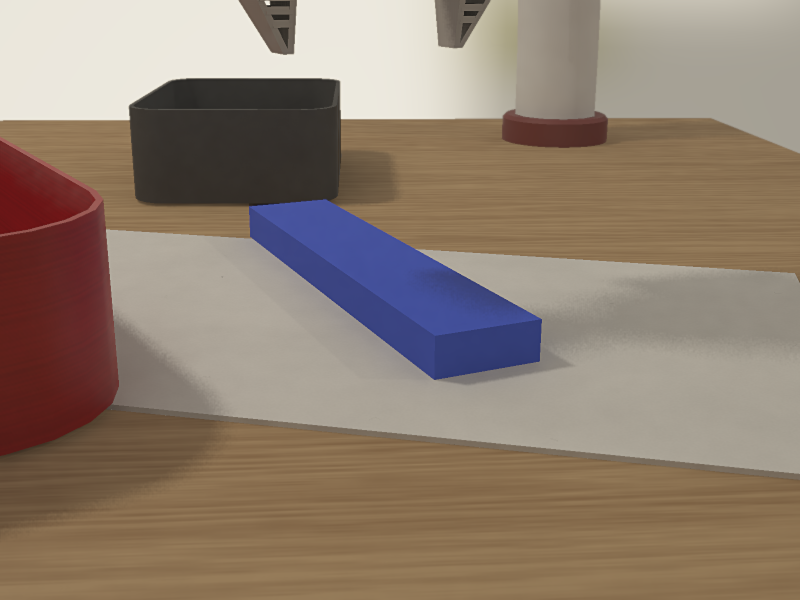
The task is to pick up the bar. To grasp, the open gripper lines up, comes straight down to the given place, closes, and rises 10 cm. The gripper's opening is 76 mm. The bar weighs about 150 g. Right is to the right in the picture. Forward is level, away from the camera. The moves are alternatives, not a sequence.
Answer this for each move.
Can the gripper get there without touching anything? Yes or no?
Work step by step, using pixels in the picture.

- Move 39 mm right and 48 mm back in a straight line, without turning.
Path of the gripper's tip: (370, 50) to (470, 60)
Height above the table: 106 mm to 106 mm
Nothing is in the way.
Answer: Yes

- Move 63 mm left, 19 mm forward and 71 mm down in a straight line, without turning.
Path of the gripper's tip: (370, 50) to (236, 204)
Height above the table: 106 mm to 34 mm
Nothing is in the way.
Answer: Yes

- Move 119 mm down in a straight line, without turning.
Path of the gripper's tip: (370, 50) to (370, 315)
Height above the table: 106 mm to -13 mm
After 107 mm, a finger hits the table at (294, 307).
Answer: No

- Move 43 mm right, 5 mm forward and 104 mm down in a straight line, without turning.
Path of the gripper's tip: (370, 50) to (464, 280)
Height above the table: 106 mm to 2 mm
After 97 mm, a finger hits the bar at (386, 265).
Answer: No

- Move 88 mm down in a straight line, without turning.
Path of the gripper's tip: (370, 50) to (370, 249)
Height above the table: 106 mm to 18 mm
Nothing is in the way.
Answer: Yes
